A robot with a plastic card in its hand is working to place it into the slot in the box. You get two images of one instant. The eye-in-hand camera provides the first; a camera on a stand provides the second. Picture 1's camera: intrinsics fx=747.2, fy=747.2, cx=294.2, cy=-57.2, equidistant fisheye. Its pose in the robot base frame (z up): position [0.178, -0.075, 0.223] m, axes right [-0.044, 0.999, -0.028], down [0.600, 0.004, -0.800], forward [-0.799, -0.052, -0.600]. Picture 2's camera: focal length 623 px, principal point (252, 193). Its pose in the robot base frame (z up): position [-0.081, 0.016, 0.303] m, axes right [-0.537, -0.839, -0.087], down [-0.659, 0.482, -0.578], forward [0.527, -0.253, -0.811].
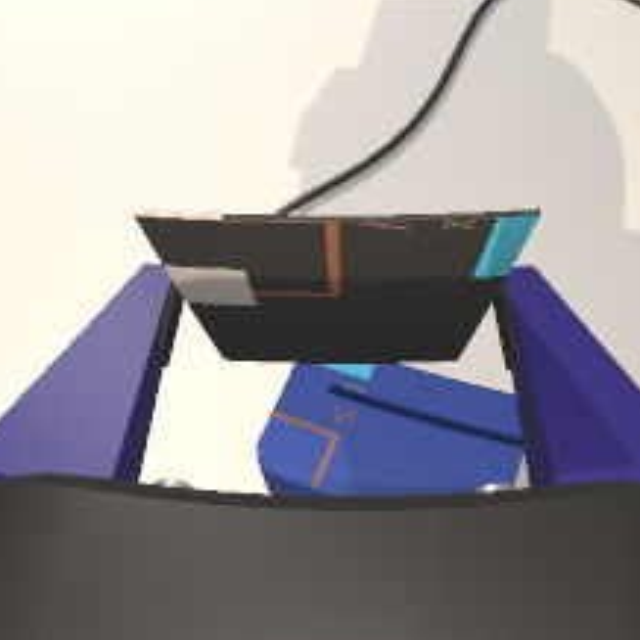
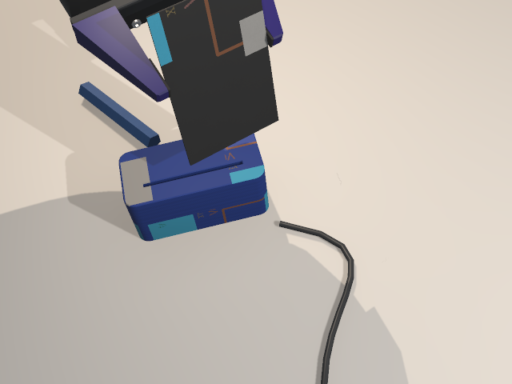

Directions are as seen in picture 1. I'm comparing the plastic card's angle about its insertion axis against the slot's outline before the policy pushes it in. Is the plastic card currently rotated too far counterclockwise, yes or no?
Yes.
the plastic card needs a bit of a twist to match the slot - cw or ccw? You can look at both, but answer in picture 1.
cw
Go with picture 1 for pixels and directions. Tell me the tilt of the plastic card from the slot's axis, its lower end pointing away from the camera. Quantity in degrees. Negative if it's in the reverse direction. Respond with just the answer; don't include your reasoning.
8
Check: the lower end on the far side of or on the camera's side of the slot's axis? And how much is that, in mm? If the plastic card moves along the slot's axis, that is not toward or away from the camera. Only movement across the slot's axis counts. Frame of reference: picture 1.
4 mm to the far side
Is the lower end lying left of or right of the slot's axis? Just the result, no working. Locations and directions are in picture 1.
Left
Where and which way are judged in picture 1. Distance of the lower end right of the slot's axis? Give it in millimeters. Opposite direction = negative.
-26
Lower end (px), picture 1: (340, 362)
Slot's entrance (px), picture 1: (435, 420)
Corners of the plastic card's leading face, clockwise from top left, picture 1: (230, 357), (451, 357), (451, 361), (229, 360)
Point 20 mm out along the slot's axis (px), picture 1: (446, 396)
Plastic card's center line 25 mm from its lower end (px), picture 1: (339, 335)
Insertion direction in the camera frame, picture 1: [0.03, 0.80, 0.60]
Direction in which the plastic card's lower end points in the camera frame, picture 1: [0.06, 0.70, 0.71]
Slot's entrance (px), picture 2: (192, 173)
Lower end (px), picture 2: (235, 142)
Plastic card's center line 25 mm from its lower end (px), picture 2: (227, 105)
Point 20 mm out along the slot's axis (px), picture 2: (186, 150)
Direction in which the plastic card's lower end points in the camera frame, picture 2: [0.14, 0.68, 0.72]
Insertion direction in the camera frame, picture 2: [0.09, 0.58, 0.81]
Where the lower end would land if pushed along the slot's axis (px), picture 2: (239, 164)
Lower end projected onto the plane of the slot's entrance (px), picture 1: (338, 387)
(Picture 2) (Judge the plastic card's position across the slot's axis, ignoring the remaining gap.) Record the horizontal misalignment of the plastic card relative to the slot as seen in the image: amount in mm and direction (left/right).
26 mm right
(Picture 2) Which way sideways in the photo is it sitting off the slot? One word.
right
